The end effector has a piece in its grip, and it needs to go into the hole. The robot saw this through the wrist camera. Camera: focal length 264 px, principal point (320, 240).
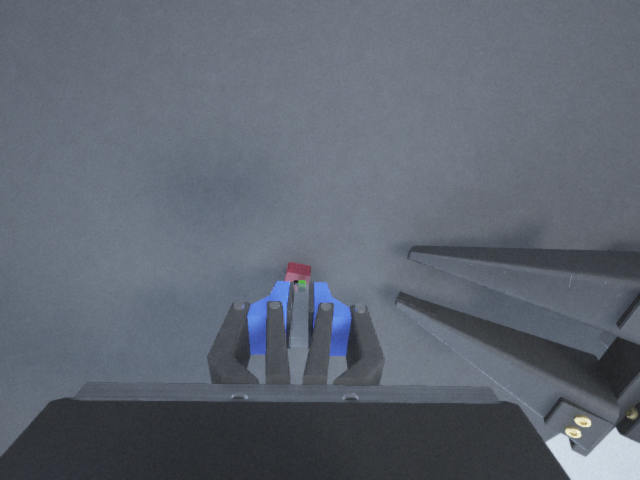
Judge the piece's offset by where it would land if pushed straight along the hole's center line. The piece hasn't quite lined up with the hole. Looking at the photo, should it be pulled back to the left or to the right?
It should be pulled back to the left.
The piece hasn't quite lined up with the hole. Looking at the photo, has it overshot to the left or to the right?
It has overshot to the right.
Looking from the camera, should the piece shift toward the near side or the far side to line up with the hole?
Far side
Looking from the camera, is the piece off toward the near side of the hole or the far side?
Near side
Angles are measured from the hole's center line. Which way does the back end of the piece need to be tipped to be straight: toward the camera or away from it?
The back end needs to be tipped away from the camera.
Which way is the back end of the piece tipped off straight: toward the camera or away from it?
The back end is tipped toward the camera.
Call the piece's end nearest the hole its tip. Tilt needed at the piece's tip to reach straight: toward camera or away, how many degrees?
Toward, 12°
